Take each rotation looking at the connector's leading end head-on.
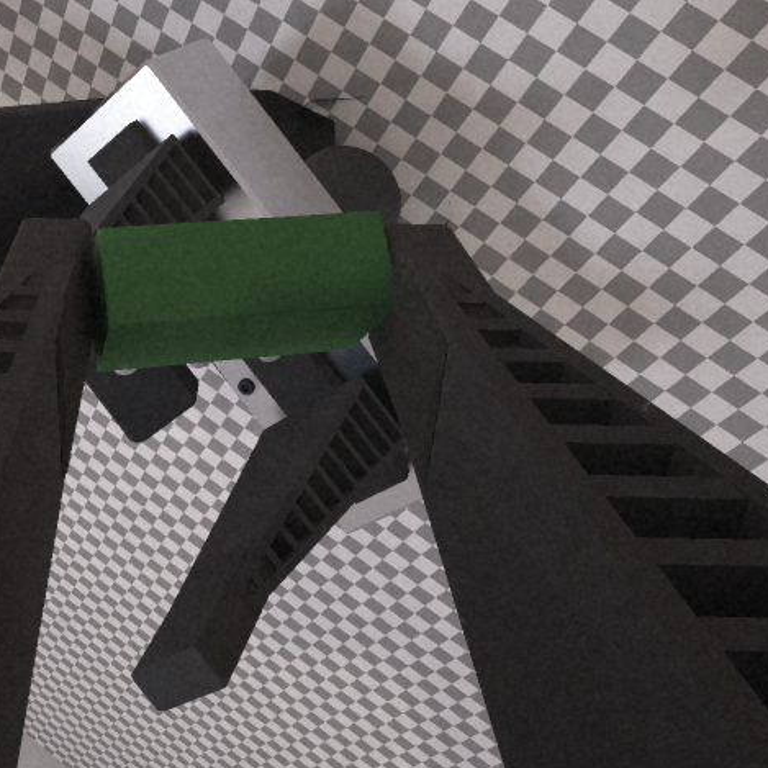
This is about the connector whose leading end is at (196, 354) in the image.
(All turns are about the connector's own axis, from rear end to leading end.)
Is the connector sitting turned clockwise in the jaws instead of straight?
Yes
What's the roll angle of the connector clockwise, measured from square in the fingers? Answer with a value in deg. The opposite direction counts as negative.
9
